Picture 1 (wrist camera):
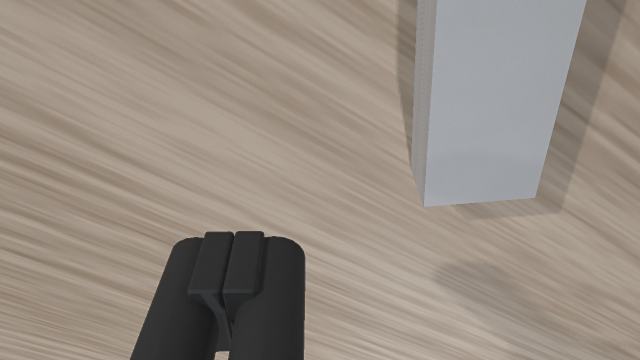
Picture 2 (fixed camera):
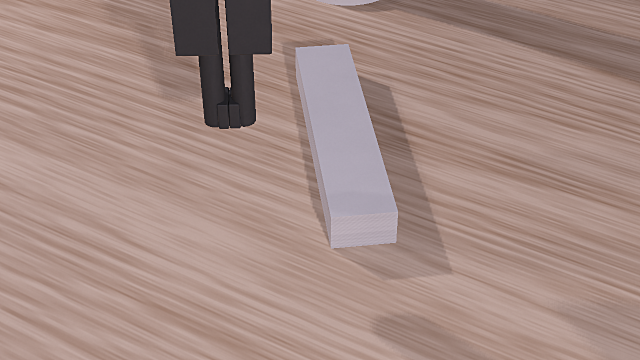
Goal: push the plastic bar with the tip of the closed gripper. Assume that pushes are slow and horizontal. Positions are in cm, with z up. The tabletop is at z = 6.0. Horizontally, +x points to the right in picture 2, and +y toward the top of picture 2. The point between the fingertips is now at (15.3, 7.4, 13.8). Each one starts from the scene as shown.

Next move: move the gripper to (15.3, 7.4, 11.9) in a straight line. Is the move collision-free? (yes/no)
yes

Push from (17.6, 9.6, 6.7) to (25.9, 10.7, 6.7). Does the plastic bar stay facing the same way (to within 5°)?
No.

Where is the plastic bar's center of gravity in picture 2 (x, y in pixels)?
(340, 135)

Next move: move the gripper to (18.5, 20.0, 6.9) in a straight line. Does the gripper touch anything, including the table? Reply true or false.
true

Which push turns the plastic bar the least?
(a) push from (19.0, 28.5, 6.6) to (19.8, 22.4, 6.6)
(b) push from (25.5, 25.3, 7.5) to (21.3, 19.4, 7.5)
(a)

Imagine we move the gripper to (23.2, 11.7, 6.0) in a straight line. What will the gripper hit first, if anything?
The plastic bar

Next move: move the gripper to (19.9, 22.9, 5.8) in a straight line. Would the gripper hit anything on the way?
Yes

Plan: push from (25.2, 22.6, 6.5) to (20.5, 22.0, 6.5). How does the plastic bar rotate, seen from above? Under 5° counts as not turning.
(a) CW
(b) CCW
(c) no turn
b

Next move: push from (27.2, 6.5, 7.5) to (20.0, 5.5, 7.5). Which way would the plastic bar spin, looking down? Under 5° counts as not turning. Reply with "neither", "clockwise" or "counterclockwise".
clockwise

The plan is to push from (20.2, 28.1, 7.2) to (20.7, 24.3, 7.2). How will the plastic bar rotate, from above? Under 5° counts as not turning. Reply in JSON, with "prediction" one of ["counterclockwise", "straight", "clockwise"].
{"prediction": "straight"}
